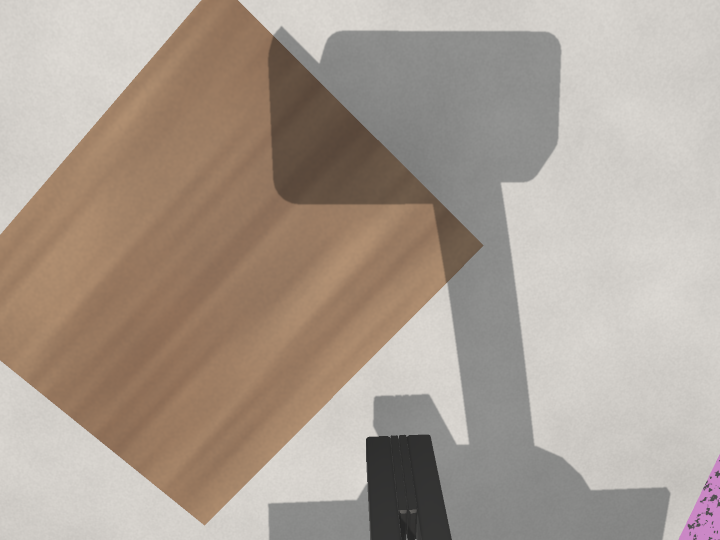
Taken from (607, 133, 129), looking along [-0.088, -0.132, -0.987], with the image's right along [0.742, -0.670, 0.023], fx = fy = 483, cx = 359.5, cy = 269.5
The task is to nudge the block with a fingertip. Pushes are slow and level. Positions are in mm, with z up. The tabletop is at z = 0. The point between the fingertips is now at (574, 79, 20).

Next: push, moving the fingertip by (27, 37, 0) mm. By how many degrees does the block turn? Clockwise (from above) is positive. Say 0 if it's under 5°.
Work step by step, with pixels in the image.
The push goes from (397, 448) to (380, 265).
In the image, it goes mostly up.
The center of mass is at (237, 260).
The push's line passes right of the center of mass.
Pushing up, right of the center of mass, turns it counterclockwise.
Answer: -19

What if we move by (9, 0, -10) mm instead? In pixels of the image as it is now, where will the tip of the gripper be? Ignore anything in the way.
(418, 407)
